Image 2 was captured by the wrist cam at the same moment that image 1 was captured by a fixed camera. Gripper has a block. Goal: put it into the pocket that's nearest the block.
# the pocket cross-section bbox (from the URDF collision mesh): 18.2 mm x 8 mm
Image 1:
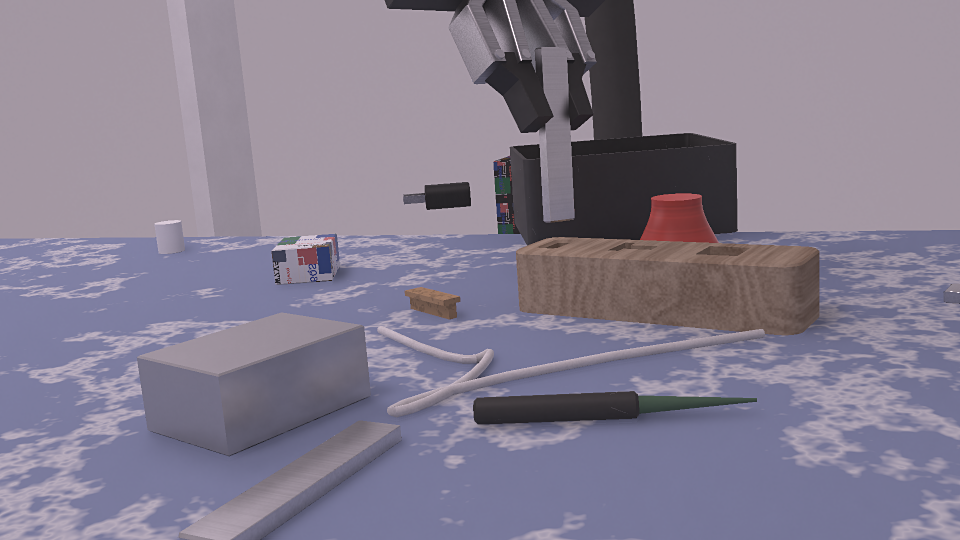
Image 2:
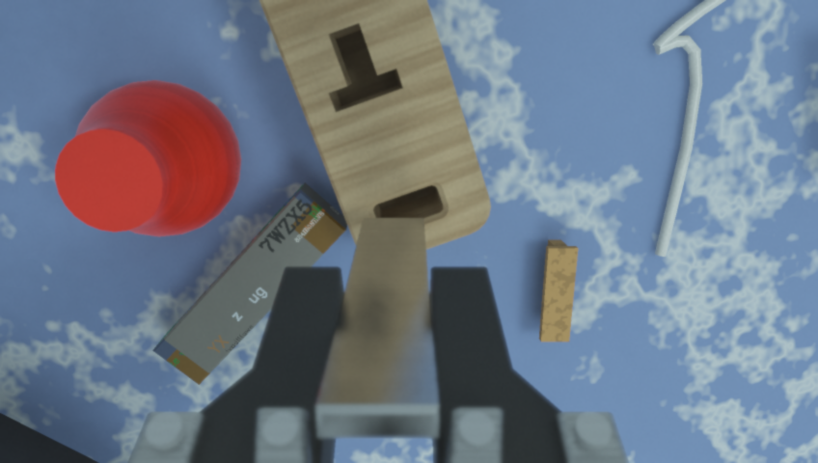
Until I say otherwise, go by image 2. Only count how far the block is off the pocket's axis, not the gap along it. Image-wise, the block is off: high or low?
Low

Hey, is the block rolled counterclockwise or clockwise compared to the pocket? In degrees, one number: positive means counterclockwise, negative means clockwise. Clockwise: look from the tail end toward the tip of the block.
-19

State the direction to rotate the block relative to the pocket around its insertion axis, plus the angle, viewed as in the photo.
counterclockwise, 19°

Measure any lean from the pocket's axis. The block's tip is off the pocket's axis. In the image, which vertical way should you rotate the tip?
Down

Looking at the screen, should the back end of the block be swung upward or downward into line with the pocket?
upward

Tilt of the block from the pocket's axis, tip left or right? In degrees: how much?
3° right

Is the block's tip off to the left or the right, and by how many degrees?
The right, 3°

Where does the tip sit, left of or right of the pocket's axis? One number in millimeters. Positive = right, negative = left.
-4.3

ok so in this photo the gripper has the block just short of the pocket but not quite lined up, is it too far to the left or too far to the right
too far to the left
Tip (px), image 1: (559, 221)
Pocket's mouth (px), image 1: (556, 243)
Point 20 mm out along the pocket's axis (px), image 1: (554, 200)
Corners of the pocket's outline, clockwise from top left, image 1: (539, 247), (558, 239), (573, 240), (554, 247)
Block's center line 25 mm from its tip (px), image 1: (556, 167)
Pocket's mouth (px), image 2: (408, 209)
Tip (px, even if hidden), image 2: (393, 226)
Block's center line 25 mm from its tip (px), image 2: (390, 263)
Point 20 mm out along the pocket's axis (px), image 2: (413, 229)
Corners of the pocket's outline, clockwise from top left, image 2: (371, 207), (436, 184), (445, 212), (381, 234)
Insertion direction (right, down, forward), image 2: [-0.05, -0.27, 0.96]
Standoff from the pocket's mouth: 9.8 mm
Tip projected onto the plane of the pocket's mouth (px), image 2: (392, 217)
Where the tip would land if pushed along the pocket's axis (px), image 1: (560, 241)
